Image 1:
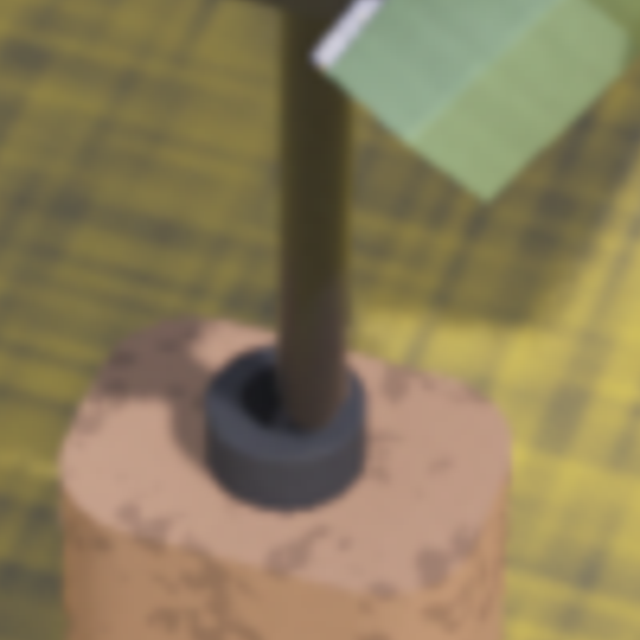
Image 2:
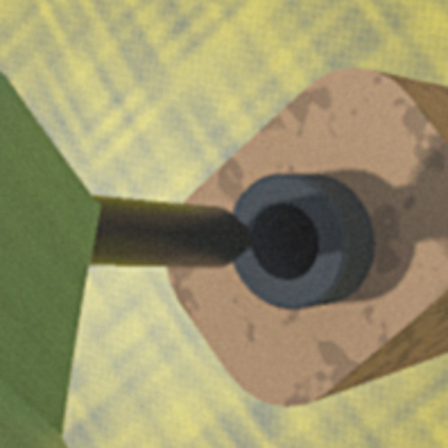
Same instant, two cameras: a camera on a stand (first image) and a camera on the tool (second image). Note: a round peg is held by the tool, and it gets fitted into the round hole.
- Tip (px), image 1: (312, 415)
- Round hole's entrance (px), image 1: (286, 397)
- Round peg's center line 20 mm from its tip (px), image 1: (315, 234)
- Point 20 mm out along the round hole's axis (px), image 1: (288, 200)
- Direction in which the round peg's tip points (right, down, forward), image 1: [0.01, 0.59, 0.81]
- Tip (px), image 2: (237, 237)
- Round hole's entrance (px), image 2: (284, 241)
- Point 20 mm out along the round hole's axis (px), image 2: (155, 249)
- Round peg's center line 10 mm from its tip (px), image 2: (167, 234)
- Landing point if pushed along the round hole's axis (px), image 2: (246, 237)
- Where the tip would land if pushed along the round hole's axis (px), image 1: (311, 431)

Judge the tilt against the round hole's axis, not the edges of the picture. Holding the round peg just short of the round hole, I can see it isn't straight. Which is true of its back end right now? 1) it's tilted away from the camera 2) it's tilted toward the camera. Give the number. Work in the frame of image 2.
1

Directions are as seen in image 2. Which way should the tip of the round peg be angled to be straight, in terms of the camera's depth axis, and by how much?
Away from the camera, 4°

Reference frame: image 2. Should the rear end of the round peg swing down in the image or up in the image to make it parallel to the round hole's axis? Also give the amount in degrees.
3° down

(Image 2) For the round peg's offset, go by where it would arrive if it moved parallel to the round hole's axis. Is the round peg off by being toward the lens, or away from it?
Away from the lens, 3.7 mm.

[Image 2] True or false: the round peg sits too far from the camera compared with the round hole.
True
